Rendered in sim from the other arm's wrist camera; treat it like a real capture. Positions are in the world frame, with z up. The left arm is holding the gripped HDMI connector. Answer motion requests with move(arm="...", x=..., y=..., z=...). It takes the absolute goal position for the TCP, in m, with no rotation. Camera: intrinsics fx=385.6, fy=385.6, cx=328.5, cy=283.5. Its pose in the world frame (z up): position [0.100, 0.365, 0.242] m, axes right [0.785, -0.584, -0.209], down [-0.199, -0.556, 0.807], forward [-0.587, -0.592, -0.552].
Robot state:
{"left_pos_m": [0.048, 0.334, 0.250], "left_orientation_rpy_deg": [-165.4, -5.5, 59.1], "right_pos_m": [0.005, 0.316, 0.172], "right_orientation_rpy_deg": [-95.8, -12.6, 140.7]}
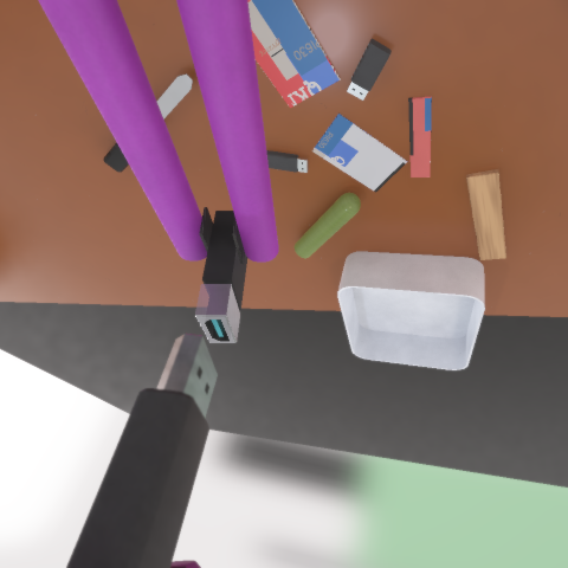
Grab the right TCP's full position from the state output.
[0.005, 0.316, 0.172]

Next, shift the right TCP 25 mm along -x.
move(arm="right", x=-0.020, y=0.316, z=0.172)
